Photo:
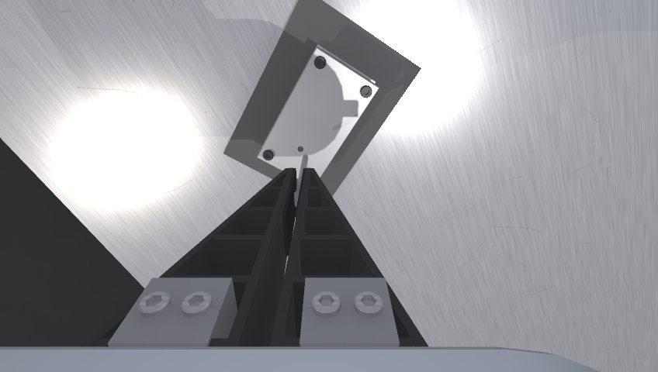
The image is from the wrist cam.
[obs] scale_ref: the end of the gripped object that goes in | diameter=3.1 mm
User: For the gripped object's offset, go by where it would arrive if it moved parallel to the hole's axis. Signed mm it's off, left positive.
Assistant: -3.6 mm

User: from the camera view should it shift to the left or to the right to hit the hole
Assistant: to the left

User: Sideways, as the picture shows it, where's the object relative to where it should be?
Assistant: Too far right

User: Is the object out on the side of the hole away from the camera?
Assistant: No
